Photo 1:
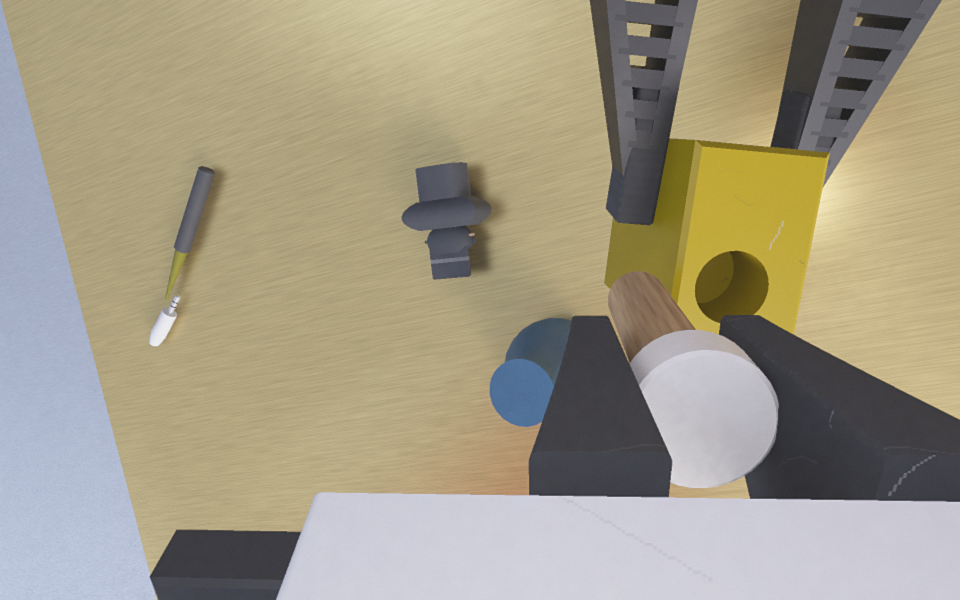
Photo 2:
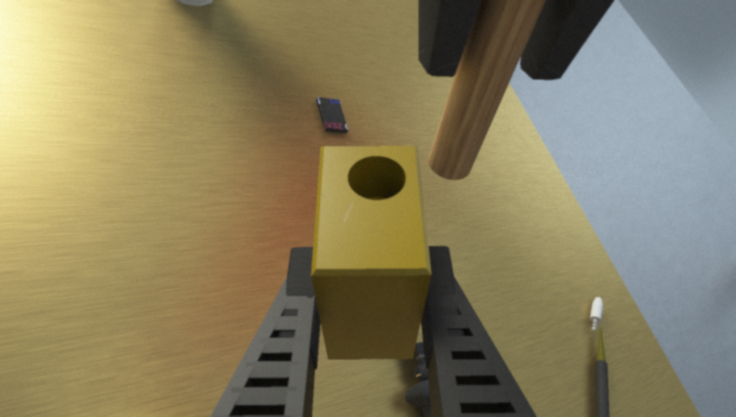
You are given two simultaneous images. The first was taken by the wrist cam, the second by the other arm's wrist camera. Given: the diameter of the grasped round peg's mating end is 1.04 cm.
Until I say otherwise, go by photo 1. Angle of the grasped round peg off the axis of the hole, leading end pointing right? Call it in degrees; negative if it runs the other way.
7
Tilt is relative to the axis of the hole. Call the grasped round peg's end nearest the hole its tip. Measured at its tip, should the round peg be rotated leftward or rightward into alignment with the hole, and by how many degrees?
Leftward, 7°
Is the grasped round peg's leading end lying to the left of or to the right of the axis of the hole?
Left
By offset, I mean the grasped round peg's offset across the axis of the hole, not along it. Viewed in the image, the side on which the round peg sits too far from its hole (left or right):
Left
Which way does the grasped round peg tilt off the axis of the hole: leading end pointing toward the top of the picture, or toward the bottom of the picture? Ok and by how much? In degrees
Up, 1°
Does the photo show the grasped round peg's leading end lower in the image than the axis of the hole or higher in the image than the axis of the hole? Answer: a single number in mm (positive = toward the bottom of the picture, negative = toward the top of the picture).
1.8
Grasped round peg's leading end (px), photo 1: (637, 299)
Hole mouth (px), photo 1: (731, 287)
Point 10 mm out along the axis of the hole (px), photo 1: (755, 300)
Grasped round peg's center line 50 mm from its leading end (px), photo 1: (697, 410)
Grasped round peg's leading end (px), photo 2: (449, 163)
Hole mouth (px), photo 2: (376, 177)
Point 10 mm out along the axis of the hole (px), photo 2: (377, 147)
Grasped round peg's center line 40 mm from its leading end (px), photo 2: (511, 1)
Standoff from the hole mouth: 0.8 mm
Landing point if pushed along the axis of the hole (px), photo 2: (449, 166)
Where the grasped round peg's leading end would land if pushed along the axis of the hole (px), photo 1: (635, 298)
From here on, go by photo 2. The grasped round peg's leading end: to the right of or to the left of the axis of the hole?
Right
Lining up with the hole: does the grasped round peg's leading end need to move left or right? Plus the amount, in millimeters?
Left, 16.7 mm
